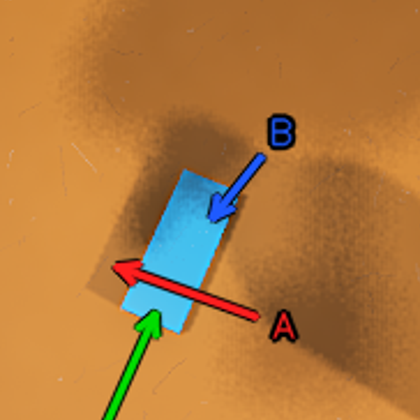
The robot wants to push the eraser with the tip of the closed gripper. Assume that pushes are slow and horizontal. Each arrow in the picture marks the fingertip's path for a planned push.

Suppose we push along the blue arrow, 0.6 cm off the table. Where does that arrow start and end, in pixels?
From (261, 157) to (213, 217)

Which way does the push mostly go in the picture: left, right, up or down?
down

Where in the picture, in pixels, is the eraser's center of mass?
(181, 252)

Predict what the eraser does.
It slides along with almost no turn.
